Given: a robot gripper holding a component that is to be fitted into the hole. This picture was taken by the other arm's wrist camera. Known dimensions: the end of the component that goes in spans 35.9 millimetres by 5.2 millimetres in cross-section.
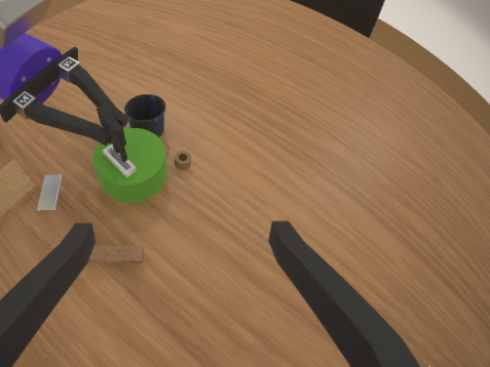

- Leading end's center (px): (117, 150)
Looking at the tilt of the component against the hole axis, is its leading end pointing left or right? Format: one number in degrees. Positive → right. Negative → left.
0
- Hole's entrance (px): (118, 158)
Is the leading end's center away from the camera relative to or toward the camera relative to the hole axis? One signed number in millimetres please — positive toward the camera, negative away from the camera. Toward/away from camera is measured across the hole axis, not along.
6.6
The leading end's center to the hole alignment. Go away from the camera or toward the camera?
Away
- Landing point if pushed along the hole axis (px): (121, 162)
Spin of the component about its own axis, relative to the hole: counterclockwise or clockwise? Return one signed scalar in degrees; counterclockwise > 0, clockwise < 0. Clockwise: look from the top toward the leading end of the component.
-7
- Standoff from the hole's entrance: 19.4 mm
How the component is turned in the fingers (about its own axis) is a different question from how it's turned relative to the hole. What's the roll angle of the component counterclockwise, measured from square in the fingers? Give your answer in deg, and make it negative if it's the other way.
-23
